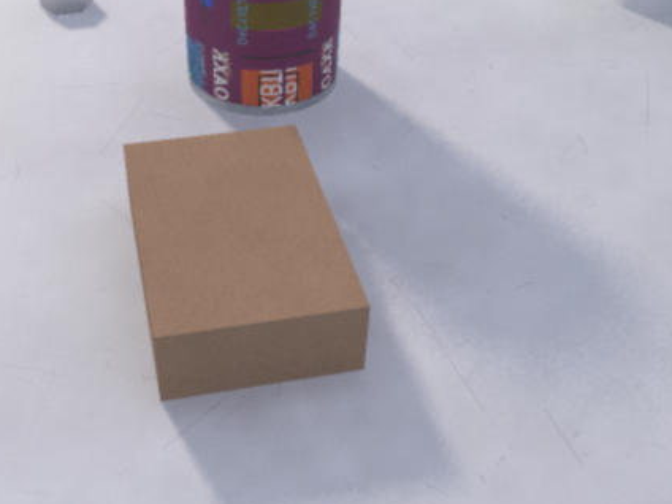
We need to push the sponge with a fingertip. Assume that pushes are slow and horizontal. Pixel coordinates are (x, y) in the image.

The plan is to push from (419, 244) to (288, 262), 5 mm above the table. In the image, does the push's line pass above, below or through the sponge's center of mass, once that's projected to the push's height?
Through it

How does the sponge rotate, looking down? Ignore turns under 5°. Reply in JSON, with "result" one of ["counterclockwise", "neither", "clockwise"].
{"result": "neither"}
